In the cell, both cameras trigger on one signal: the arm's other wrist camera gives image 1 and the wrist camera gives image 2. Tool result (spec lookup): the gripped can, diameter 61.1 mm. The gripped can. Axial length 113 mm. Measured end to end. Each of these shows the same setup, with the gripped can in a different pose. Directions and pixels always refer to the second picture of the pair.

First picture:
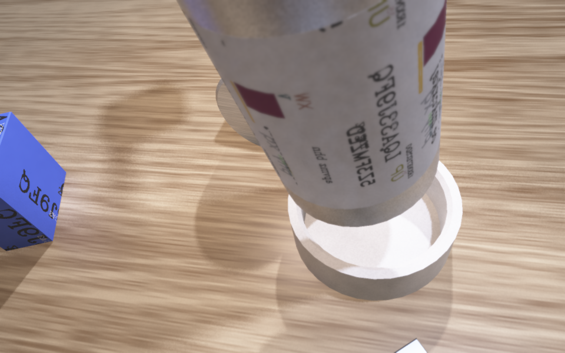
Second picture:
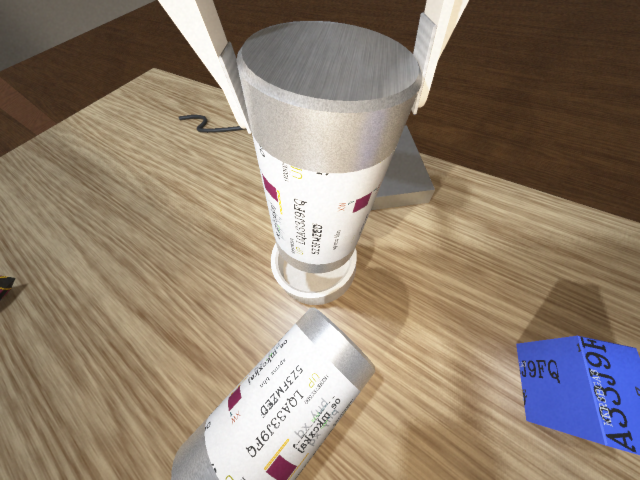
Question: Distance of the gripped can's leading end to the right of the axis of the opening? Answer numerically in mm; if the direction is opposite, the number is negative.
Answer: 7
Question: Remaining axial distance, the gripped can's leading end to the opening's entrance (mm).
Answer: 33 mm

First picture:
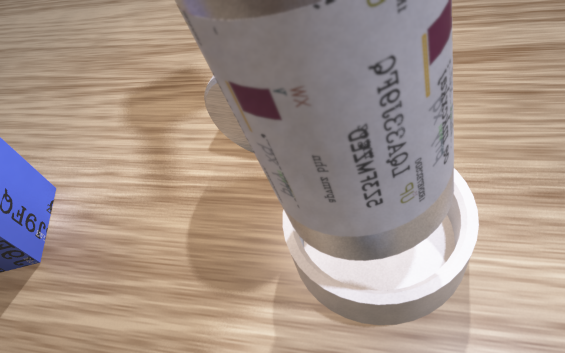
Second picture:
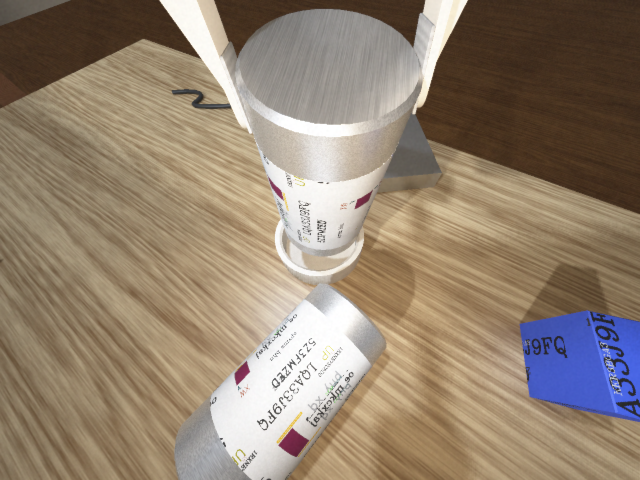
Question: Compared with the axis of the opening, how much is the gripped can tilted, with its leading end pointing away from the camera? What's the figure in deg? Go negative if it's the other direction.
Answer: 7
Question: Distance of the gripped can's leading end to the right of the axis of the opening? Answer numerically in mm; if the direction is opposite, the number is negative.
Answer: 4
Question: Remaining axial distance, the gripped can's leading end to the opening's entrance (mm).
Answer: 19 mm

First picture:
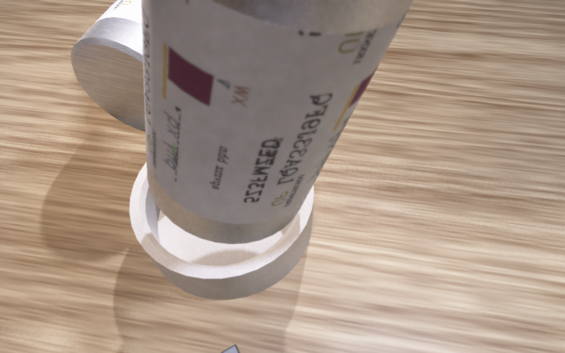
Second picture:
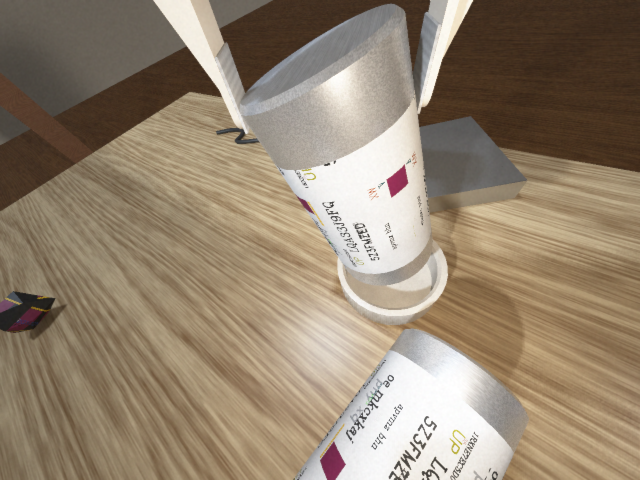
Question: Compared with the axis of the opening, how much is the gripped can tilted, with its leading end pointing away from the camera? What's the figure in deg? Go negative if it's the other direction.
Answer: -2
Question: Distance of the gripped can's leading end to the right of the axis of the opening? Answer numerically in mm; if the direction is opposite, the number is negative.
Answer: -5
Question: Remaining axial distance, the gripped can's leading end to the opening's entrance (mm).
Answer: 15 mm

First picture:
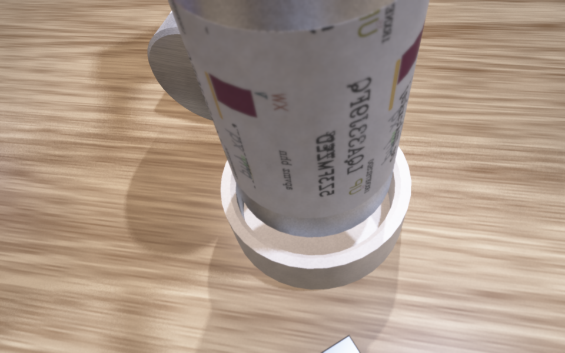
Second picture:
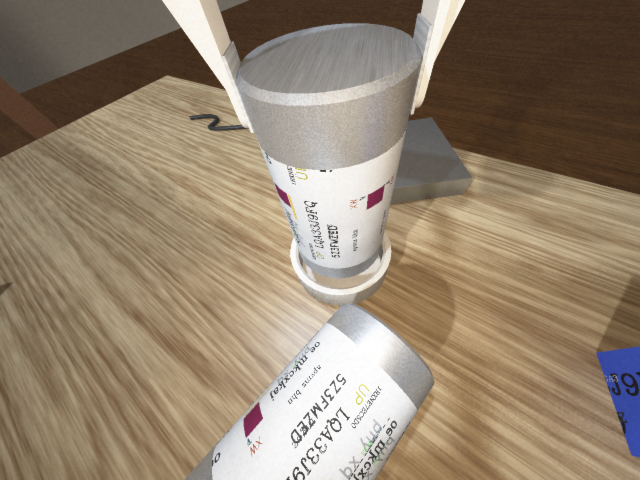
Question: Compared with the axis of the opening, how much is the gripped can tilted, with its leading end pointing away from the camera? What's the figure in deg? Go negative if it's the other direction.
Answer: 0
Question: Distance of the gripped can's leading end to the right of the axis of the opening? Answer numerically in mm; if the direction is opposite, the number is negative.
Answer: 0
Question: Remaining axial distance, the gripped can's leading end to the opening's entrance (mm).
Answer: 7 mm

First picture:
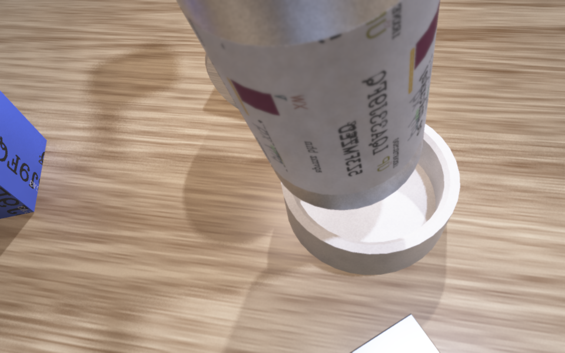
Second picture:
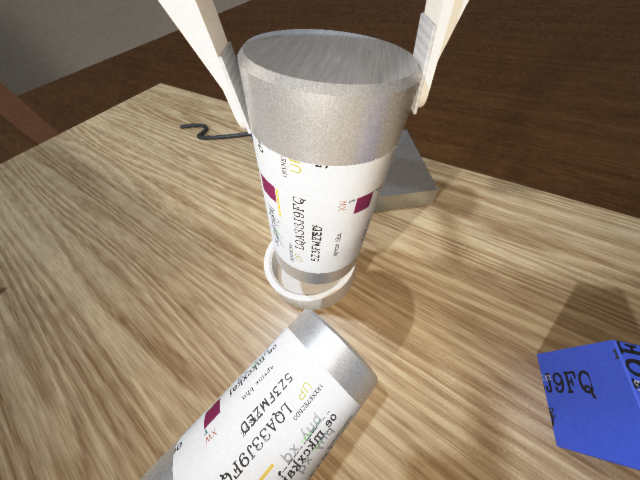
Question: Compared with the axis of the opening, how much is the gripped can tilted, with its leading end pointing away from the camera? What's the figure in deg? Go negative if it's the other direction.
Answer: -1
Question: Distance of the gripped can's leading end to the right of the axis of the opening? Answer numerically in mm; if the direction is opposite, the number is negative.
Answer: 7
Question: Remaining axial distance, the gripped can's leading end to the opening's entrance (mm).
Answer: 21 mm
